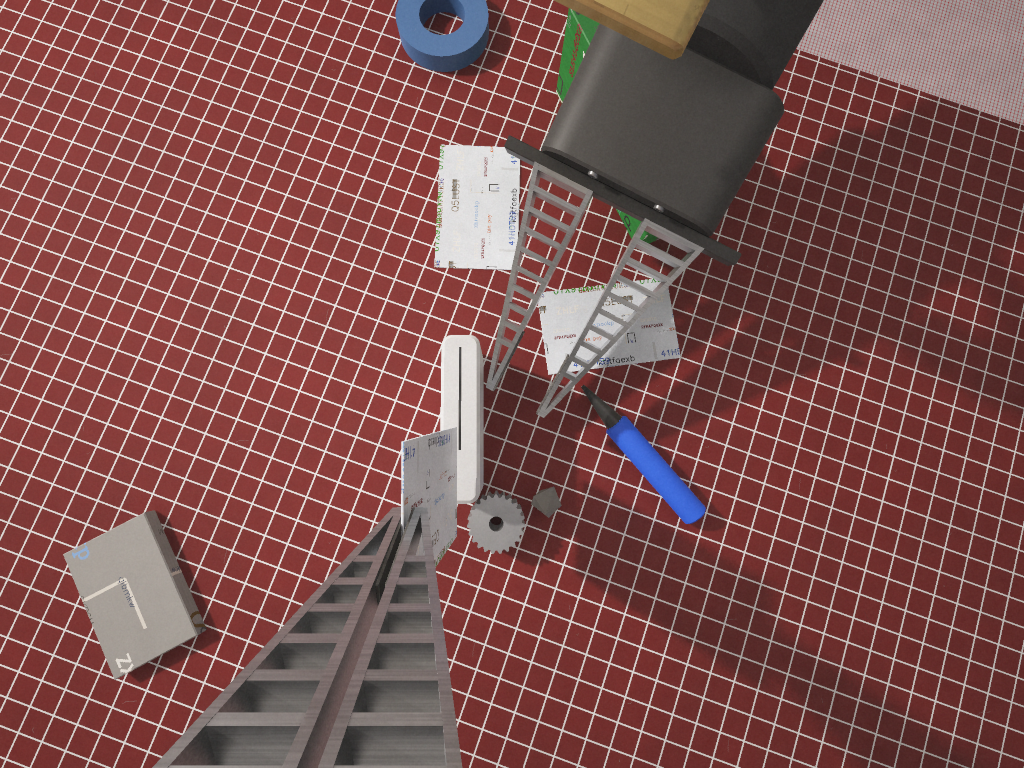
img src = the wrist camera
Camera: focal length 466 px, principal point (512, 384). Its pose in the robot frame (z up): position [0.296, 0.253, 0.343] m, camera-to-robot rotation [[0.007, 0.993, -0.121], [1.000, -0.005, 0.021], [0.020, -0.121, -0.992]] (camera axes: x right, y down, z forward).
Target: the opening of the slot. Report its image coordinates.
(460, 397)
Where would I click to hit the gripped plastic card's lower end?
(456, 481)
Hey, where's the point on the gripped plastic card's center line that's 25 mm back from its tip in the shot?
(445, 490)
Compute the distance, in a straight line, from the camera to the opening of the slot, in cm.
24.7 cm
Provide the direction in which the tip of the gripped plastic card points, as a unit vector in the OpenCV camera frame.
[0.08, 0.04, 1.00]
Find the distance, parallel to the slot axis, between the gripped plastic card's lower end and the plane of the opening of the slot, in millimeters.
Hard to tell when looking along the axis: probably 3 to 28 mm. A side view would help.
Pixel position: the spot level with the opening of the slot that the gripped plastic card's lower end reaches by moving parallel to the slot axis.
(457, 479)
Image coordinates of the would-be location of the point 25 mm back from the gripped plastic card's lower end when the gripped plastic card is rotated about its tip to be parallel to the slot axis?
(450, 485)
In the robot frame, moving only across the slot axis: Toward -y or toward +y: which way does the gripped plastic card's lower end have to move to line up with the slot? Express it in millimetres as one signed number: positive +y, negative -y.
+1
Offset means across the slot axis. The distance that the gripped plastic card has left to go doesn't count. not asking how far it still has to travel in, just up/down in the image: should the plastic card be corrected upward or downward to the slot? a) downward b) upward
b
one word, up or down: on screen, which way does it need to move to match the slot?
up
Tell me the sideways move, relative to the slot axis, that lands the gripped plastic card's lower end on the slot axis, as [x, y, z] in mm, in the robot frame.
[-42.4, 0.9, 0.0]
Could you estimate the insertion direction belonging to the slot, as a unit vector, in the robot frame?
[0.00, 0.00, -1.00]
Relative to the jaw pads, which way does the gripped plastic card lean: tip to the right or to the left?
Right
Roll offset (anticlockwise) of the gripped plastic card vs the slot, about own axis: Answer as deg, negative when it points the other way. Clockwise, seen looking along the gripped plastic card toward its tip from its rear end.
0
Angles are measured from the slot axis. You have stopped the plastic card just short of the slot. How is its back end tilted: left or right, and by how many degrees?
Left, 6°
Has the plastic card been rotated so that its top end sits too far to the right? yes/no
no
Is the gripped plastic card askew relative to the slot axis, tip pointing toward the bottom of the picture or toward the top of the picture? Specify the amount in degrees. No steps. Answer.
5° up
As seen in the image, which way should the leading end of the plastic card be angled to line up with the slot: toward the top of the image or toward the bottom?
bottom
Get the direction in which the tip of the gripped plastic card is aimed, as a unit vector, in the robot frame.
[-0.08, 0.10, -0.99]
